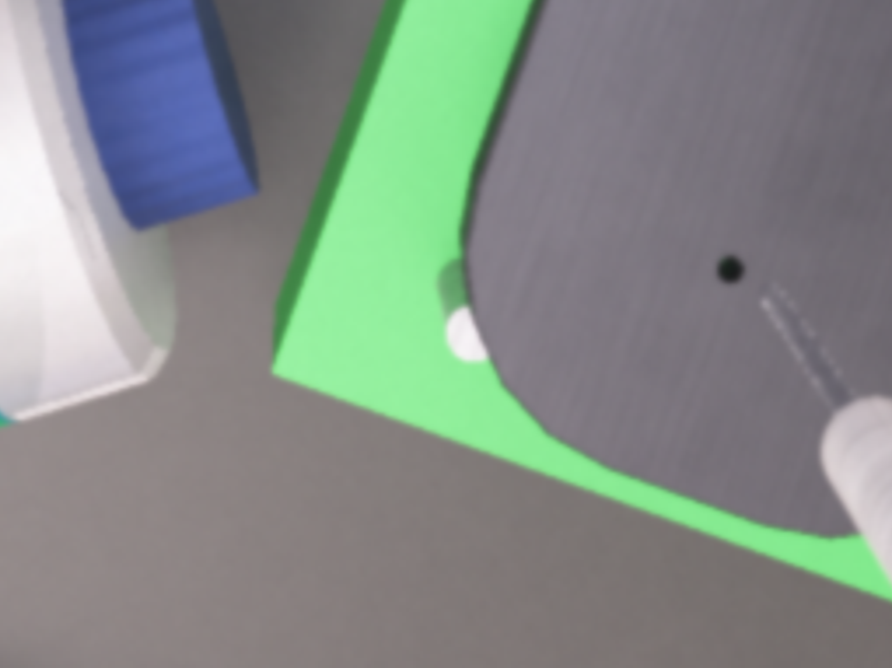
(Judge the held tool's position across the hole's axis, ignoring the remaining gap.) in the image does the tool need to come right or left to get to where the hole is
left

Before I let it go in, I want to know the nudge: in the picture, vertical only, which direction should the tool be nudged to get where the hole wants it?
Down

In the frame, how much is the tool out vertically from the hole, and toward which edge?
1 mm, toward the top edge

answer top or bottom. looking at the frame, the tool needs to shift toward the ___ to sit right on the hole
bottom

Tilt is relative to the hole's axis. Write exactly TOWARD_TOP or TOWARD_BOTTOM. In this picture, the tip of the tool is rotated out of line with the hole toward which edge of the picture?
TOWARD_TOP

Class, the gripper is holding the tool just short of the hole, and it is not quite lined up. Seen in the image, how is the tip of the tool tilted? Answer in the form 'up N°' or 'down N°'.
up 3°

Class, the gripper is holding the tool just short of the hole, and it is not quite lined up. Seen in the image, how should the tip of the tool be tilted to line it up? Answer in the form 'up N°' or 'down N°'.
down 3°
